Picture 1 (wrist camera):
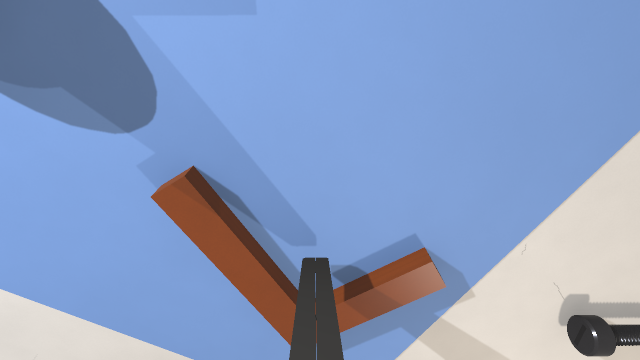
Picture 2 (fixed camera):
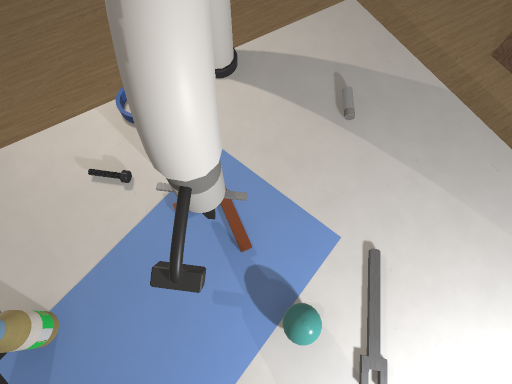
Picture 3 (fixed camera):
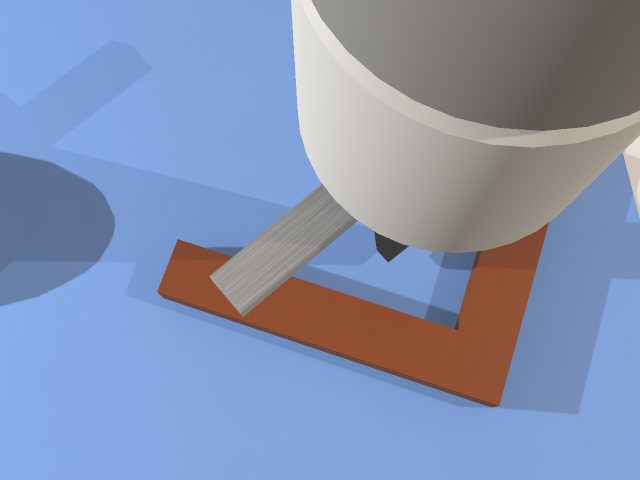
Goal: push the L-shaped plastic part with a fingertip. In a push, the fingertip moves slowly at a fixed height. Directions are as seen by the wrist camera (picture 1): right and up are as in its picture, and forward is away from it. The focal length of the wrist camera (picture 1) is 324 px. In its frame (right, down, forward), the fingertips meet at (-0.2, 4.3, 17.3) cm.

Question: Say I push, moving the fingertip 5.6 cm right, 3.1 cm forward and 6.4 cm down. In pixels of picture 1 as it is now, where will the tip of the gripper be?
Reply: (404, 349)

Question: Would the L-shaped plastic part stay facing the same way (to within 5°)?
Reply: No
